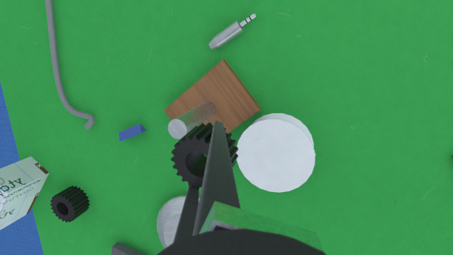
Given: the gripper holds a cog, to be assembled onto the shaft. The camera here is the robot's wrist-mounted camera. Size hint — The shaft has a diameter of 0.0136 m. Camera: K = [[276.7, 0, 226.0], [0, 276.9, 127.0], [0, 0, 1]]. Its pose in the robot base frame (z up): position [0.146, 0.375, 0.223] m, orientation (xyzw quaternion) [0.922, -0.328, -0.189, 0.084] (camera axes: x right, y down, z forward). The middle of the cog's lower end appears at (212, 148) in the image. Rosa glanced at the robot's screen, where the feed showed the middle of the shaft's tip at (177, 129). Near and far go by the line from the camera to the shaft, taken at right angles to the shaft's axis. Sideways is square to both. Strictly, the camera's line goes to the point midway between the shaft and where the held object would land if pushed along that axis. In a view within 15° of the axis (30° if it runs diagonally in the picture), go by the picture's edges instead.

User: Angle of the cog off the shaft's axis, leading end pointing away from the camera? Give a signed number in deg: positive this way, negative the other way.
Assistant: -5.3

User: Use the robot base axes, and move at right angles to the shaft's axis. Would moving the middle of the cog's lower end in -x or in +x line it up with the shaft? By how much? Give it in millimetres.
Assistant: 12.1 mm -x

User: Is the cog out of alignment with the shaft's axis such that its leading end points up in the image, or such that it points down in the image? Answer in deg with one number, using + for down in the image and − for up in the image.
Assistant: -2.3

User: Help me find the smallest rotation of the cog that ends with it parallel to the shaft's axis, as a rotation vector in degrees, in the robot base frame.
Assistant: [-2, 5, 0]

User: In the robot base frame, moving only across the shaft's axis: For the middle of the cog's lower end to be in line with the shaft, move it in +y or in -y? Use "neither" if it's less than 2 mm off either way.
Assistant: +y

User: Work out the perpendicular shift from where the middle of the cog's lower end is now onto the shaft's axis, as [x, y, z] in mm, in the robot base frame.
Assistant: [-12.1, 23.7, 0.0]

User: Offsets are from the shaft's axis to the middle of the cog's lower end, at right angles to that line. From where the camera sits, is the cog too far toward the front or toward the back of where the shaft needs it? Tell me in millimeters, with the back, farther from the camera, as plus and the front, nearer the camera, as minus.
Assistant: -12.6 mm

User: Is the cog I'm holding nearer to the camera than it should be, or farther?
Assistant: It's nearer than it should be.

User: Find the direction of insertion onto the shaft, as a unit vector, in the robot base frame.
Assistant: [0.00, 0.00, -1.00]
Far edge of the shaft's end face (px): (170, 134)
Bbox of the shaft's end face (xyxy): [168, 119, 186, 139]
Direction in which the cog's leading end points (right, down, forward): [0.33, -0.36, 0.87]
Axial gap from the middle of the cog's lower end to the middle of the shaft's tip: 1.9 mm
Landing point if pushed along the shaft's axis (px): (213, 147)
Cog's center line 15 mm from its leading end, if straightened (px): (203, 157)
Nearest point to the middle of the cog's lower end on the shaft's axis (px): (176, 130)
